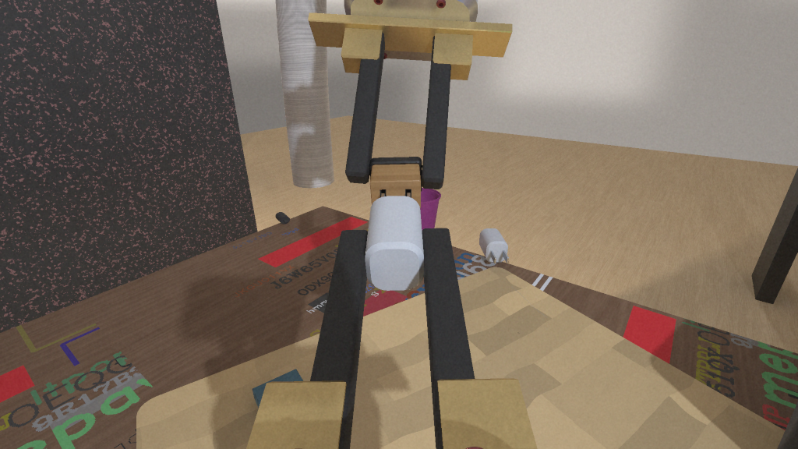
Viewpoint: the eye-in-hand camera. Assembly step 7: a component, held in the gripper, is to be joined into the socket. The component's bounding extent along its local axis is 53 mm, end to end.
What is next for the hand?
It's lined up and straight, so push it straight in.
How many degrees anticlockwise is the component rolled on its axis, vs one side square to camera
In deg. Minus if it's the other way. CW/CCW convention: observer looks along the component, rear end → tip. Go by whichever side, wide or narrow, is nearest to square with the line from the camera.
3
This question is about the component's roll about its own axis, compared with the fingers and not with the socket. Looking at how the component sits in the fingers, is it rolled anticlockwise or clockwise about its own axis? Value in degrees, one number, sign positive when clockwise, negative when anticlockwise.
0
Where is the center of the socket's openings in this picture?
(395, 196)
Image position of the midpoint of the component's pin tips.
(396, 198)
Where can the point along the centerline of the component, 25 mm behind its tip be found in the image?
(395, 228)
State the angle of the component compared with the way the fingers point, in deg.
0
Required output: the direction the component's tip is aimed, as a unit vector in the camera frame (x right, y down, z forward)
[0.00, -0.59, 0.81]
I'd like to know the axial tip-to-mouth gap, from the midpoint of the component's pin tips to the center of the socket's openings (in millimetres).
2
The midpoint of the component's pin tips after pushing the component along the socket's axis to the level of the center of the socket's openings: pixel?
(396, 195)
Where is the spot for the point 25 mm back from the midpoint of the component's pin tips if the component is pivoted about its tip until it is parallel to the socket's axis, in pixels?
(395, 228)
